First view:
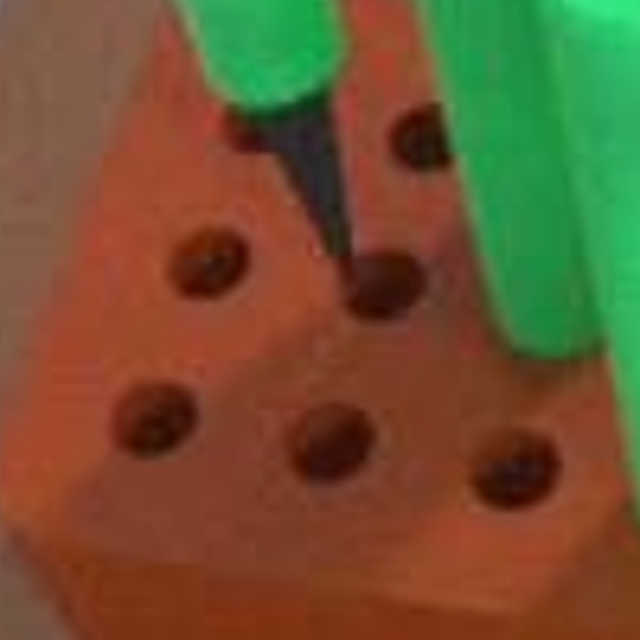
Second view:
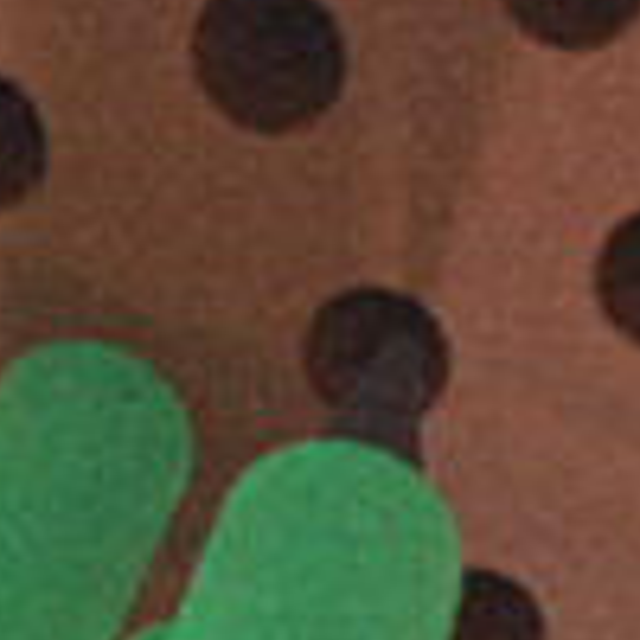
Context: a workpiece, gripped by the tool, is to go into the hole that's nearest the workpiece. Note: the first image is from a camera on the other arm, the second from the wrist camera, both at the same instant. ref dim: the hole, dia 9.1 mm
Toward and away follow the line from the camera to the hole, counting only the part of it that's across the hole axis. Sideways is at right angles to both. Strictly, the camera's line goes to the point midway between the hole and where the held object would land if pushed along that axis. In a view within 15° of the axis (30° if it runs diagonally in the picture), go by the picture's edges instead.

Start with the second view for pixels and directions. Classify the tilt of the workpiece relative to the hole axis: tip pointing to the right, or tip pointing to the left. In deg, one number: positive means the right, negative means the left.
0
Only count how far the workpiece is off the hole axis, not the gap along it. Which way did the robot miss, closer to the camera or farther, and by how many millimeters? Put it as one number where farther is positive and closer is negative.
-2.3 mm
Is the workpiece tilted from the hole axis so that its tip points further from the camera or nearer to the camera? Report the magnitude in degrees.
0 deg
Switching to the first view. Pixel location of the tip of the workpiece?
[349, 274]
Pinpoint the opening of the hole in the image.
[380, 284]
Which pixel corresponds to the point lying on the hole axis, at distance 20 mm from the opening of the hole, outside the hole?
[341, 164]
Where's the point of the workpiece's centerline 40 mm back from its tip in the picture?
[259, 9]
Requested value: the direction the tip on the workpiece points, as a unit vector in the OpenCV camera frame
[0.06, 0.44, 0.90]
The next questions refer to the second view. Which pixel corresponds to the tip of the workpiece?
[405, 346]
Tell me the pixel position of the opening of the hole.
[377, 358]
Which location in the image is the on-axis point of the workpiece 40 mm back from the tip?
[325, 599]
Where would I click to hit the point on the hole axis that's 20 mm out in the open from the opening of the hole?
[336, 470]
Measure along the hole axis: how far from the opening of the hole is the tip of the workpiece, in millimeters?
2.8 mm
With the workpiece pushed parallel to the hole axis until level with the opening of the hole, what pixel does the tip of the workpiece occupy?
[409, 332]
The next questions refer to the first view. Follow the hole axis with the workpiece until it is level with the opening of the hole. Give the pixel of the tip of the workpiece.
[354, 290]
